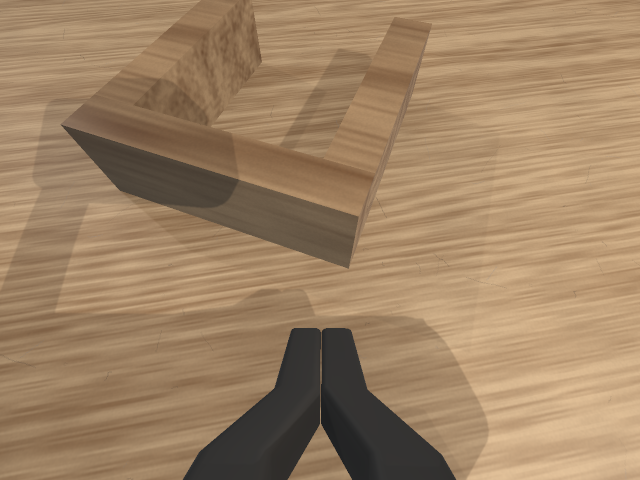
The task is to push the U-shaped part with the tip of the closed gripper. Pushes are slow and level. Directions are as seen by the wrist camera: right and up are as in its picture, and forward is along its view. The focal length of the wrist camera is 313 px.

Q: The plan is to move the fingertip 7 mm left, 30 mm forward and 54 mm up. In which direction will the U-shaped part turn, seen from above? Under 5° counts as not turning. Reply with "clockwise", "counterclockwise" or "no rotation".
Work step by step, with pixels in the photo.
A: The push goes from [321, 348] to [302, 169].
In the photo, it goes mostly up.
The center of mass is at [264, 124].
The push's line passes right of the center of mass.
Pushing up, right of the center of mass, turns it counterclockwise.
Answer: counterclockwise

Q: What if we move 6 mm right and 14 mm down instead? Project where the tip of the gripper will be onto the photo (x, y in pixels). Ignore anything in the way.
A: [344, 399]

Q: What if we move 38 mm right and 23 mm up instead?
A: [465, 261]
